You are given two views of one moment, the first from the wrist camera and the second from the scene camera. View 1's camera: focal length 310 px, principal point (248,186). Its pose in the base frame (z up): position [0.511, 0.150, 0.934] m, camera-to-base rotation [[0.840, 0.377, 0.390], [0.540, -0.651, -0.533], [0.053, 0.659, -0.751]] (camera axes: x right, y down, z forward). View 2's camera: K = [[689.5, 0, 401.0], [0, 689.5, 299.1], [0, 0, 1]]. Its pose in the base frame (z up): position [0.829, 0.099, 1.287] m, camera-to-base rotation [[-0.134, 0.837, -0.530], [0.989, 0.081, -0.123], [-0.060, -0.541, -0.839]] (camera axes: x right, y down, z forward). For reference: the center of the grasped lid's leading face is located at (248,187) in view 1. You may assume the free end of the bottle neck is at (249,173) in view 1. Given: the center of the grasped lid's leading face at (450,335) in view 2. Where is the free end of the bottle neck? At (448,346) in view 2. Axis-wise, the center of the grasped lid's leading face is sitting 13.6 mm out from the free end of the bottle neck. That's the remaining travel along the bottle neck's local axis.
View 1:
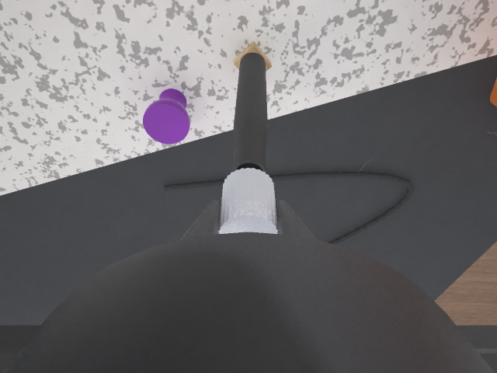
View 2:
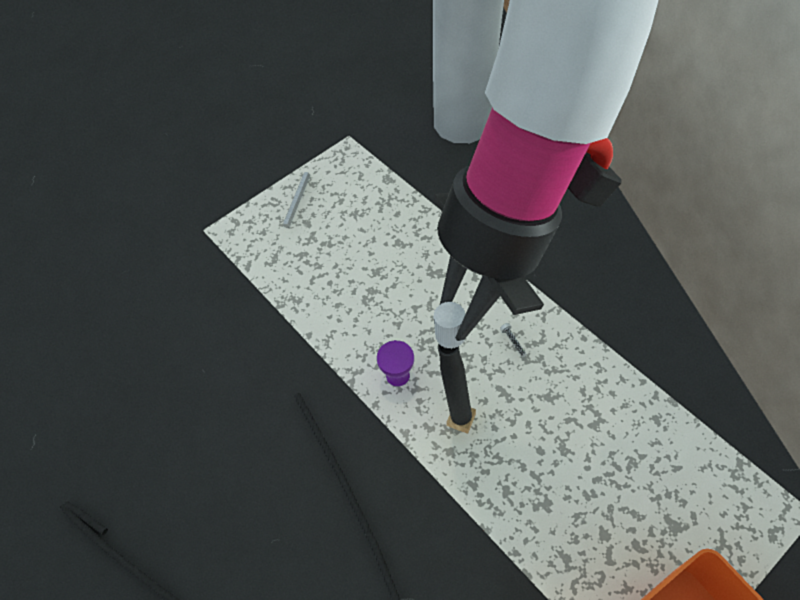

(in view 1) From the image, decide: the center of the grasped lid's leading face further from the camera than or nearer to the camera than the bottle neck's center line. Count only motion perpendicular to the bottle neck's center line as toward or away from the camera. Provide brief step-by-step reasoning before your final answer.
View 1: leading end at (248,187), bottle neck at (249,173)
View 2: leading end at (450,335), bottle neck at (448,346)
Let g be the gap along the axis, d the offset away from view 1's camera, and s the offset to the right in view 1
s ≈ -0.1 mm
In view 1 it looks 6.6 mm out along the axis: 0.68 g + 0.73 d = 6.6
In view 2 it looks 3.5 mm across the axis (right is positive): -0.96 d + 0.28 s = 3.5
Solving: g = 13.7 mm, d = -3.7 mm
=> nearer

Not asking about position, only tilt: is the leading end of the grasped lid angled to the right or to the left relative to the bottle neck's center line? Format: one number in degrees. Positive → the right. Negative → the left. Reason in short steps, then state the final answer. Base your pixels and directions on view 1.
Leading end at (248,187)
20 mm back along its center line: (248,220)
If it were straight, that would be at (247,222)
The difference has a component of 1.1 px to the right
At about 2.43 px/mm, that's 1.1 / 2.43 = 0.5 mm
Its tail end leans asin(0.5 / 20) = 1° that way, so its leading end points to the left
=> -1

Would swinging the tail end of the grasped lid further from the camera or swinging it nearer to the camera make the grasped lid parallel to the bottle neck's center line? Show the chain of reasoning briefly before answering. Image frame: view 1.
Leading end at (248,187)
20 mm back along its center line: (248,220)
If it were straight, that would be at (247,222)
The difference has a component of 1.9 px nearer to the camera
At about 1.52 px/mm, that's 1.9 / 1.52 = 1.2 mm
Its tail end leans asin(1.2 / 20) = 3° that way, so its leading end points further from the camera
=> further
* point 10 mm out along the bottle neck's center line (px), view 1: (248,187)
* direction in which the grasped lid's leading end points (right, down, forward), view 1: [0.00, -0.66, 0.75]
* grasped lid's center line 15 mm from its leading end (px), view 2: (450,324)
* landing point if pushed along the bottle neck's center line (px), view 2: (452,344)
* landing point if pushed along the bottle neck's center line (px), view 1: (249,167)

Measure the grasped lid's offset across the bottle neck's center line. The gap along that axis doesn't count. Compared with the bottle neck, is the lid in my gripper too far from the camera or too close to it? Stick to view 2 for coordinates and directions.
It's too far from the camera.

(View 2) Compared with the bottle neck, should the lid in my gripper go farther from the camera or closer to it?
It should go closer to the camera.

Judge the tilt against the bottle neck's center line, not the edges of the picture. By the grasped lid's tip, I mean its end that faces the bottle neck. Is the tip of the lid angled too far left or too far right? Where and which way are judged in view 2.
Too far left

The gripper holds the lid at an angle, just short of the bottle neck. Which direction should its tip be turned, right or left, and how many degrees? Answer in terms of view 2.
Right, 4 degrees
